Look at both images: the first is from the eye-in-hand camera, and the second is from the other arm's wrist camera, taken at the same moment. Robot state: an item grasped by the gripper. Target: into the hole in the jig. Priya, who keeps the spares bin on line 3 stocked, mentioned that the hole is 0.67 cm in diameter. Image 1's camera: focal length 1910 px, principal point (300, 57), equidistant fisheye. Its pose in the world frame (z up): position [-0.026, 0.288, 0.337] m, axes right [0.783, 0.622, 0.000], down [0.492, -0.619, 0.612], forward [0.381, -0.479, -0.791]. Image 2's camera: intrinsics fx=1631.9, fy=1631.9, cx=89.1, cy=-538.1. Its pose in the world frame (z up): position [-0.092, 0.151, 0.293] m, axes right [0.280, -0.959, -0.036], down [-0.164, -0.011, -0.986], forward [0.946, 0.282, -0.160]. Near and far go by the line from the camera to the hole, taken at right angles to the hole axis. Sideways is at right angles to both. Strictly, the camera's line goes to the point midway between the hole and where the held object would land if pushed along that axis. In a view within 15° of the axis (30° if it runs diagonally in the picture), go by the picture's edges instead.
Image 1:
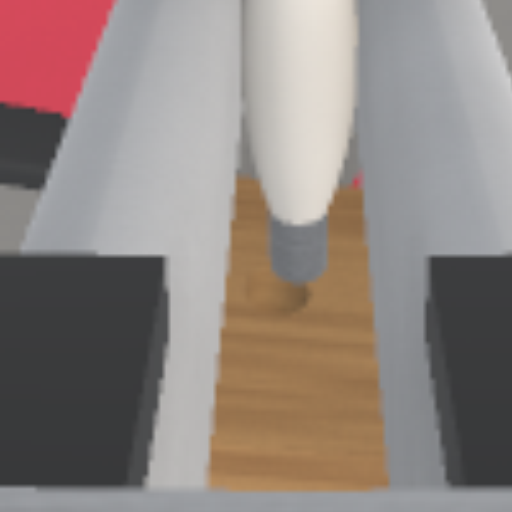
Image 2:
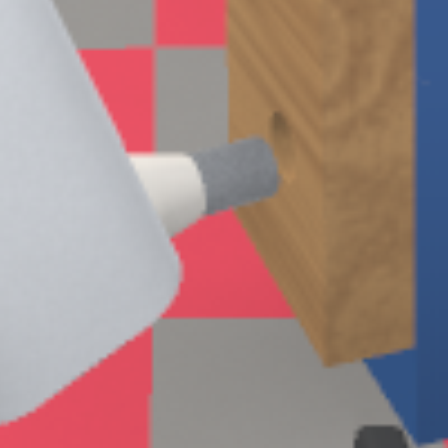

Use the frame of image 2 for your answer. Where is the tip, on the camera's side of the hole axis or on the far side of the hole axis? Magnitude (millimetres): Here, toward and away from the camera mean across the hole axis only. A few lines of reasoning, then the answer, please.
Image 2: tip at (266, 165), hole at (283, 146)
Image 1: tip at (298, 264), hole at (276, 291)
Let g be the gap along the axis, d the offset away from image 2's camera, and s the offset downward in image 2
s ≈ 1.4 mm
In image 2 it looks 2.1 mm out along the axis: 0.95 g + 0.31 d = 2.1
In image 1 it looks 1.8 mm across the axis (right is positive): 0.77 d - 0.64 s = 1.8
Solving: g = 1.1 mm, d = 3.5 mm
Answer: Far side, 3.5 mm
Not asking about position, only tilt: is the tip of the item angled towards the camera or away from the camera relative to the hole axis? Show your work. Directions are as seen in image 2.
Tip at (266, 165)
10 mm back along its center line: (177, 190)
If it were straight, that would be at (172, 183)
The difference has a component of 2.5 px towards the camera
At about 2.44 px/mm, that's 2.5 / 2.44 = 1.0 mm
Its tail end leans asin(1.0 / 10) = 6° that way, so its tip points away from the camera
Answer: Away
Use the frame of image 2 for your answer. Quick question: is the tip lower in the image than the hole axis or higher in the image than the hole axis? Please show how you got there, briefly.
Tip at (266, 165), hole at (283, 146)
Gap along the axis ≈ 1.1 mm
Pushed straight in, it lands at (276, 163)
Its miss has a component of 14.8 px down in the image
Scale that way ≈ 10.75 px/mm
Offset = 14.8 / 10.75 = 1.4 mm
Answer: Lower
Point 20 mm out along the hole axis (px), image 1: (300, 143)
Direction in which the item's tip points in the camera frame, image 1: [0.00, 0.79, 0.61]
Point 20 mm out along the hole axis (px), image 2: (92, 184)
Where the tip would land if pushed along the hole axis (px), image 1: (297, 272)
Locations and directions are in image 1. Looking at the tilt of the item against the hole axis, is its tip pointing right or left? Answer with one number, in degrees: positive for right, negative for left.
7
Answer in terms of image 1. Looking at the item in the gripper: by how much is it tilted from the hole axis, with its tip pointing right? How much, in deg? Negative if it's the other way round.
7
